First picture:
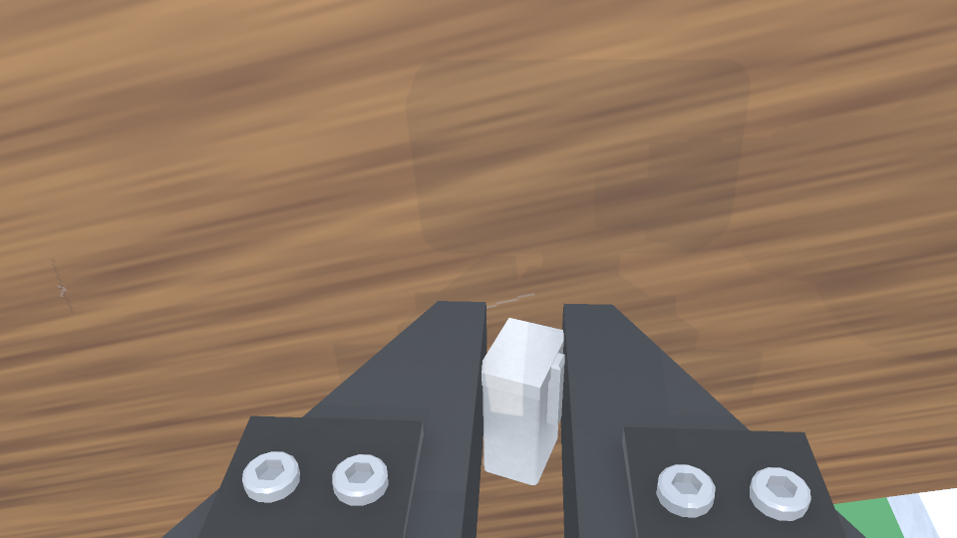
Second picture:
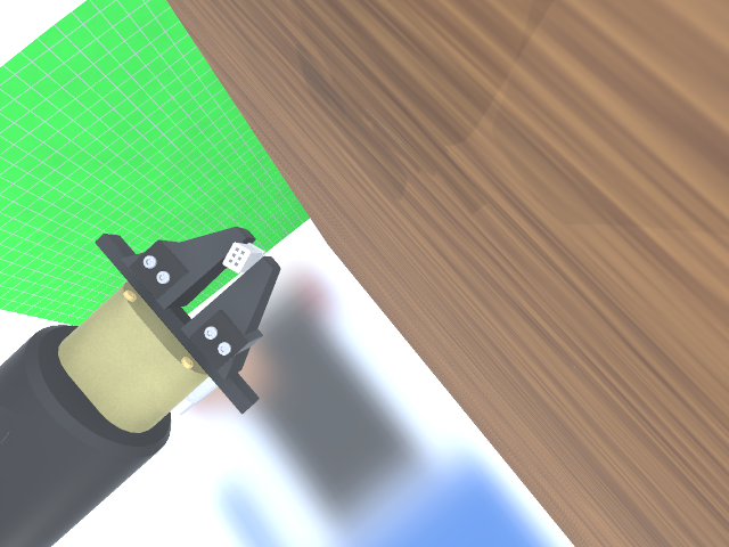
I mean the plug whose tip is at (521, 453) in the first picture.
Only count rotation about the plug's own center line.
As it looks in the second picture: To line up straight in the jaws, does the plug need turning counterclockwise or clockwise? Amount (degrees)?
19° clockwise

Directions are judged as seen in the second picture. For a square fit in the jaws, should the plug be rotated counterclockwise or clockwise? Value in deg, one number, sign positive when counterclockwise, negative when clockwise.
-19

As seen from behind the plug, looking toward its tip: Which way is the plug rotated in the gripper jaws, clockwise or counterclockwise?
clockwise

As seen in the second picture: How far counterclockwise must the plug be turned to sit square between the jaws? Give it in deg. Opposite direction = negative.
-19

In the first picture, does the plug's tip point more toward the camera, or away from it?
away

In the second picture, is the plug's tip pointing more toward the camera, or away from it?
toward
